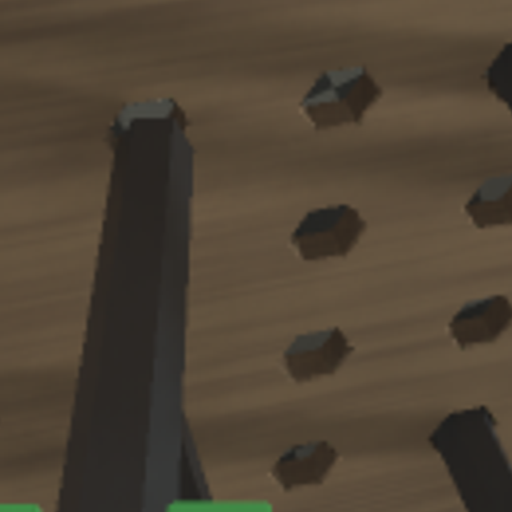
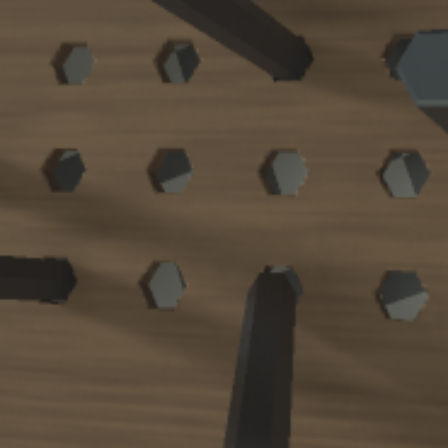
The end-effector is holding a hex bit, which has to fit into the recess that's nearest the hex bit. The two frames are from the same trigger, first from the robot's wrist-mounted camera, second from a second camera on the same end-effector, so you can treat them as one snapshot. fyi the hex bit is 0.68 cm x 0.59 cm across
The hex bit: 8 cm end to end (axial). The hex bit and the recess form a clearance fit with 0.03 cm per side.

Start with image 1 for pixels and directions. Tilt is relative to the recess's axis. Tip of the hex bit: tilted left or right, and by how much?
Right by 9.3°
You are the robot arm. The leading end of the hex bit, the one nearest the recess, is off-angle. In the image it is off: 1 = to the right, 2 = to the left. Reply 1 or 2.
1
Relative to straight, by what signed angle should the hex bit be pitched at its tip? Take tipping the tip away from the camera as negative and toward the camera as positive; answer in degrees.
+25.9°
